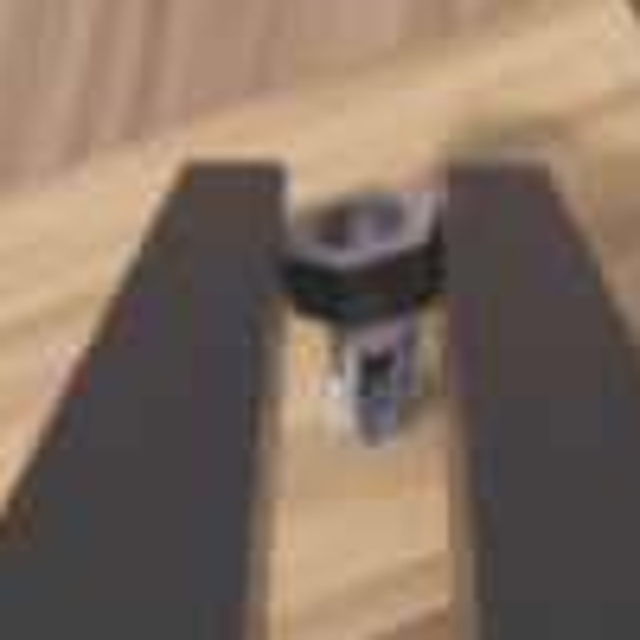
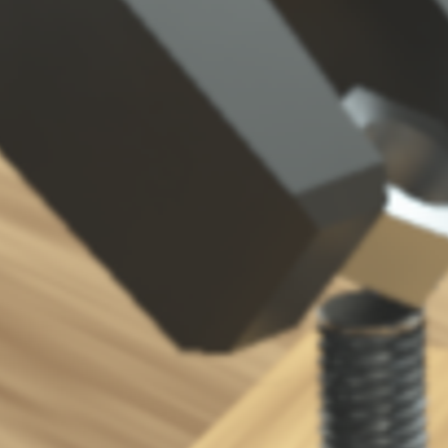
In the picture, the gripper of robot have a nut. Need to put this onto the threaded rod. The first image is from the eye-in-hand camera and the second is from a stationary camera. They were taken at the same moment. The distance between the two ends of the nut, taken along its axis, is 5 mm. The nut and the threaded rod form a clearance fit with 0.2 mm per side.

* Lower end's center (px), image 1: x=372, y=292
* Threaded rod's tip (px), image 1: x=373, y=311
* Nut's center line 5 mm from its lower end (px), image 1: x=359, y=225
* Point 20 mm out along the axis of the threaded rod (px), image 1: x=376, y=160
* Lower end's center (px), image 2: x=362, y=233
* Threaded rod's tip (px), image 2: x=371, y=307
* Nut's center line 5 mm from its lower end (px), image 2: x=411, y=165
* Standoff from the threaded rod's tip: 4 mm
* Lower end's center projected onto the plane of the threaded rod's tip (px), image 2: x=363, y=303
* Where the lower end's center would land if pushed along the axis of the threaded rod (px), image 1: x=372, y=319
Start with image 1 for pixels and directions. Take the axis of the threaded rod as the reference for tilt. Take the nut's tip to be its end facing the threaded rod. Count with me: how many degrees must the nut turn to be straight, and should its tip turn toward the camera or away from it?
33 degrees, away from the camera.
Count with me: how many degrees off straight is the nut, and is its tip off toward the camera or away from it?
33 degrees, toward the camera.
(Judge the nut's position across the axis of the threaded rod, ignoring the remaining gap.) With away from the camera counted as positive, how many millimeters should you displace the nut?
1 mm
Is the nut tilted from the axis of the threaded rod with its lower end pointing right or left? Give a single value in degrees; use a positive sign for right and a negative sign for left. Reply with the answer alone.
11
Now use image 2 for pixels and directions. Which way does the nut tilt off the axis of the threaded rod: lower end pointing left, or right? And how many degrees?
Left, 31 deg
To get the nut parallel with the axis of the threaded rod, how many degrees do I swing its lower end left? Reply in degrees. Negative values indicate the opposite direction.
-31
